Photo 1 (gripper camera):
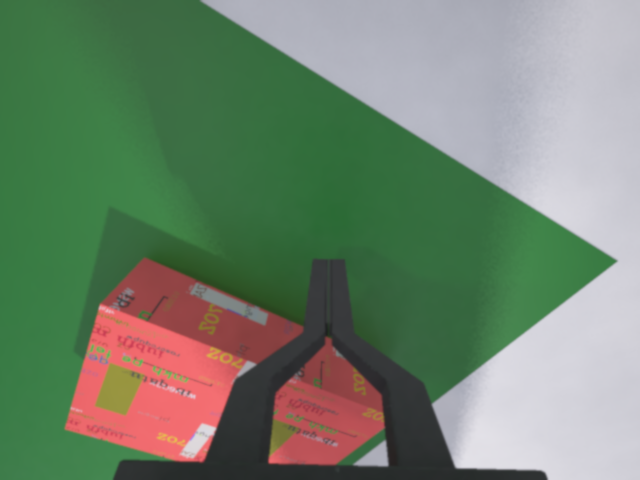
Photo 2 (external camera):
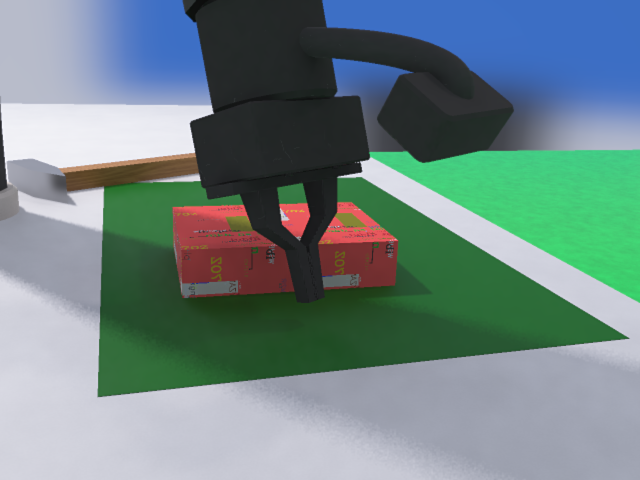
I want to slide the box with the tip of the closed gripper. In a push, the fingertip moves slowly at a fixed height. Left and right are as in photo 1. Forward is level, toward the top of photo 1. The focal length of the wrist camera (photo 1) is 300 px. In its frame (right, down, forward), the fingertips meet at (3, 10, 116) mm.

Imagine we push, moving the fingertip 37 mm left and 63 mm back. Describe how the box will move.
It slides along with almost no turn.
